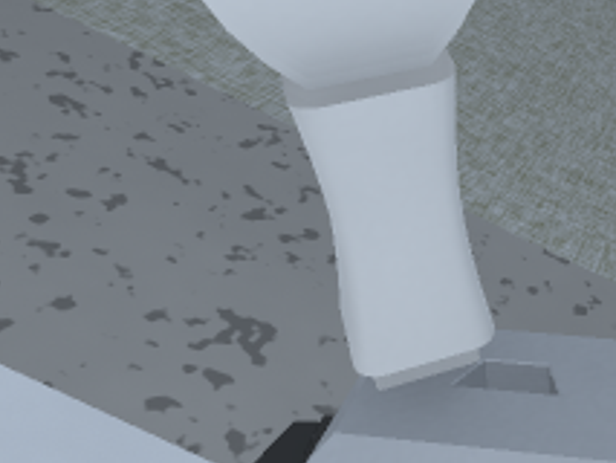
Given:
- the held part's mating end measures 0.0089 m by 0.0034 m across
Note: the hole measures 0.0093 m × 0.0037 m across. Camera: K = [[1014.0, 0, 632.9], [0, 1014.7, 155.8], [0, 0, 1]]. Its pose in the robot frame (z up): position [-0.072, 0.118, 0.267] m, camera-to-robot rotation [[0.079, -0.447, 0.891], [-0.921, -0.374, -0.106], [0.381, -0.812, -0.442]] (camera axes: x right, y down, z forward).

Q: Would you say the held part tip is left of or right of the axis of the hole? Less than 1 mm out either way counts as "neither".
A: left
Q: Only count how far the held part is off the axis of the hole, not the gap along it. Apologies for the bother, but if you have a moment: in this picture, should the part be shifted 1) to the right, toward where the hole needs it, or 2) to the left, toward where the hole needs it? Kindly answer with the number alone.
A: 1
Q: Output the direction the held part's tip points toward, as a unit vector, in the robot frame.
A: [0.10, -0.41, -0.91]
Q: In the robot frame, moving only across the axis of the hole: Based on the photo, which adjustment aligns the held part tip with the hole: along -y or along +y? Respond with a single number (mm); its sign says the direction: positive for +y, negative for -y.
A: -6.9
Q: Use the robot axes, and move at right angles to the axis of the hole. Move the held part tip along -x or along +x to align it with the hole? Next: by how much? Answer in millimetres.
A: 0.4 mm -x
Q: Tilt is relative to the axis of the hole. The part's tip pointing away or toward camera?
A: away
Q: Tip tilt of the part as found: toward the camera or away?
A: As found, the tip is tilted 5° away from the camera.
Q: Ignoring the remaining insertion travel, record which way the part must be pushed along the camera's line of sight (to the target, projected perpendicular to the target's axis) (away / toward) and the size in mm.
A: Toward, 2.5 mm
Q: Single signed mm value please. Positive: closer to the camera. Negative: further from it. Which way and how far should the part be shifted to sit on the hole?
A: 2.5
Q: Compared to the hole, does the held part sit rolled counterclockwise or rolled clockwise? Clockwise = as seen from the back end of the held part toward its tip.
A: counterclockwise
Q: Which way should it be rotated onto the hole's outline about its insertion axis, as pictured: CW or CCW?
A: CW
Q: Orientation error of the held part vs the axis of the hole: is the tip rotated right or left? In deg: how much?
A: 3° right
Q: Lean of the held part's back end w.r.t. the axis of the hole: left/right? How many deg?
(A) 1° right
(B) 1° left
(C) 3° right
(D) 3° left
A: D
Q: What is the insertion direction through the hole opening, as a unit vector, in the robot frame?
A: [0.00, -0.39, -0.92]
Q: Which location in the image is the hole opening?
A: (510, 375)
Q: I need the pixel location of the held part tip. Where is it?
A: (425, 363)
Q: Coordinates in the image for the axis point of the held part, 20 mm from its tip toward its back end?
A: (386, 170)
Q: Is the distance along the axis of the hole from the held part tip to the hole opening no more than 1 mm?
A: yes
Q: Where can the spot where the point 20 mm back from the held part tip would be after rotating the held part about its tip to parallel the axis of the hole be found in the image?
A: (399, 157)
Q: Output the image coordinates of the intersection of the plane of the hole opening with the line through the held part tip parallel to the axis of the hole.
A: (426, 368)
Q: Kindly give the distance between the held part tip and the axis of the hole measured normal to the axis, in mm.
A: 7.5
